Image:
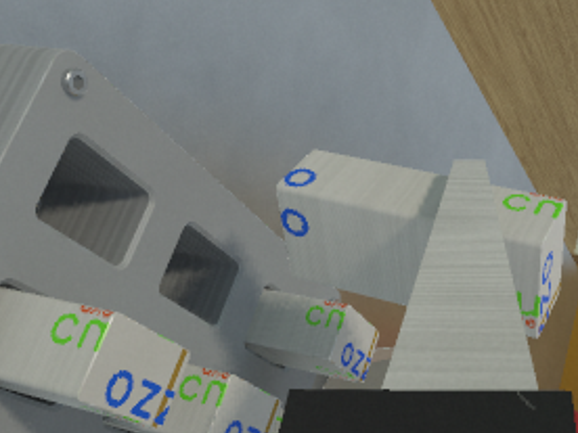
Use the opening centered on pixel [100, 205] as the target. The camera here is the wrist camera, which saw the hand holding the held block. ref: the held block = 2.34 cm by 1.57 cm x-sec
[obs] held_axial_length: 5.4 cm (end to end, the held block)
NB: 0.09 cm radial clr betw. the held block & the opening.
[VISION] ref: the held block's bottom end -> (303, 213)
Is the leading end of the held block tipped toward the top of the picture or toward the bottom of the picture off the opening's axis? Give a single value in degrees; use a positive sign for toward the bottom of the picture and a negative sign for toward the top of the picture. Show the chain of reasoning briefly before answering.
Leading end at (303, 213)
50 mm back along its center line: (532, 265)
If it were straight, that would be at (532, 248)
The difference has a component of 17.0 px toward the bottom of the picture
At about 5.27 px/mm, that's 17.0 / 5.27 = 3.2 mm
Its rear end leans asin(3.2 / 50) = 4° that way, so its leading end points toward the top of the picture
Answer: -4
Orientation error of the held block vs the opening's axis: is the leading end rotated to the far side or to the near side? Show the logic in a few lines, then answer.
If it were straight, the held block would be seen about 58° from end-on
It's seen about 61° from end-on
Its rear end leans 61 - 58 = 3° to the far side, so its leading end points to the near side
Answer: near side
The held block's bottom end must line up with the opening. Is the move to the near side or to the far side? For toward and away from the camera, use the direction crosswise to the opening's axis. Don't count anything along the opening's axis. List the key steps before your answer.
Leading end at (303, 213), opening at (100, 205)
Gap along the axis ≈ 34.1 mm
Pushed straight in, it lands at (170, 193)
Its miss has a component of 66.7 px to the far side
Scale that way ≈ 3.46 px/mm
Offset = 66.7 / 3.46 = 19.3 mm
Answer: near side
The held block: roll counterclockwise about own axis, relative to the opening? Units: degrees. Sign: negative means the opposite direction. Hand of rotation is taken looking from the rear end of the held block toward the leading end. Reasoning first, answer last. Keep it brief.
Across its leading end, its midline runs from (295, 165) to (310, 258)
Matched to the opening, that would run from (280, 187) to (322, 236)
So it's rolled about 31° clockwise
Answer: -31
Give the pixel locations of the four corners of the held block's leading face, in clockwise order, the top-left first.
(274, 185), (314, 146), (327, 238), (291, 279)
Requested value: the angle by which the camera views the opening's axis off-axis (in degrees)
46
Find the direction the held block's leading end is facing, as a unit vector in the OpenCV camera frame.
[-0.94, -0.22, 0.28]
